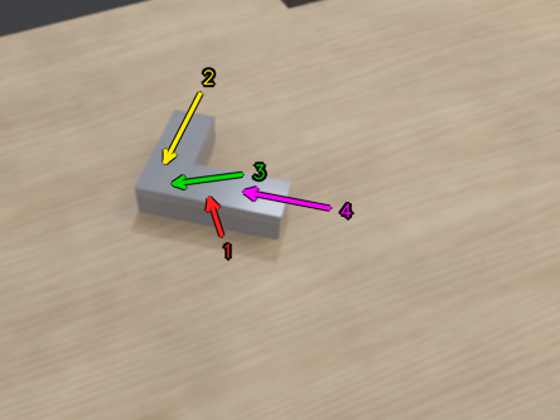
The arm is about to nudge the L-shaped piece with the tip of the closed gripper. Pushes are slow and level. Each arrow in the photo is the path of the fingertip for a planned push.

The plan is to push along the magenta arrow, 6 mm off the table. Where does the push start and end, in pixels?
From [329, 208] to [245, 192]

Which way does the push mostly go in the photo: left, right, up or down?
left

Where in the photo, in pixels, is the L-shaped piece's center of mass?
[202, 179]

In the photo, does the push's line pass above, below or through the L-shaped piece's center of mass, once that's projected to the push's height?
Through it

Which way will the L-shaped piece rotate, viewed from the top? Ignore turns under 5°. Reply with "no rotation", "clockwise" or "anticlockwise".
no rotation
